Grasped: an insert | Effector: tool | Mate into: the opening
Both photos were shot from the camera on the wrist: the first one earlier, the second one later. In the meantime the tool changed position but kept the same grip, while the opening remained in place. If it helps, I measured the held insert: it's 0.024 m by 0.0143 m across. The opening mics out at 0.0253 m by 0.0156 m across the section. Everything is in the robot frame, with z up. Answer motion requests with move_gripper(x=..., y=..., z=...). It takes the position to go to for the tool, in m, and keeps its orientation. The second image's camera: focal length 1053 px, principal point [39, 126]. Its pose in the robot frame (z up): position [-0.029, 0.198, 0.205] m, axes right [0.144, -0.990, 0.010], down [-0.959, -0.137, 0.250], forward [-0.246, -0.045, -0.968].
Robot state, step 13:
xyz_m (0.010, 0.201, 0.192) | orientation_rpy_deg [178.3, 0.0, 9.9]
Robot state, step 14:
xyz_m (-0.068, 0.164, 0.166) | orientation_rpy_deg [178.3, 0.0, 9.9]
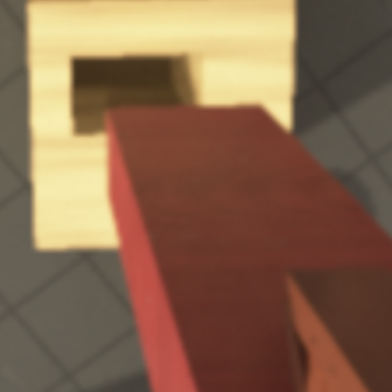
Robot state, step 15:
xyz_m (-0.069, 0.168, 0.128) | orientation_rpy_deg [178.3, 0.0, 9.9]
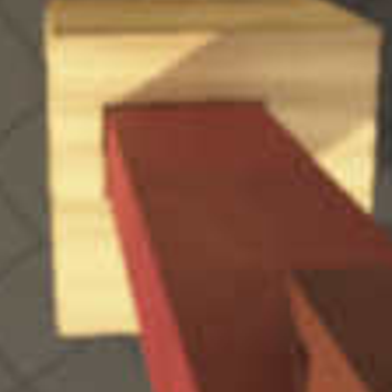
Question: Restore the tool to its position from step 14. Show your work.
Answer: Now at (-0.069, 0.168, 0.128)
Move by (0.001, -0.004, 0.038)
x: -0.069 + 0.001 = -0.068
y: 0.168 - 0.004 = 0.164
z: 0.128 + 0.038 = 0.166
Answer: move_gripper(x=-0.068, y=0.164, z=0.166)

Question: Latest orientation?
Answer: [178.3, 0.0, 9.9]
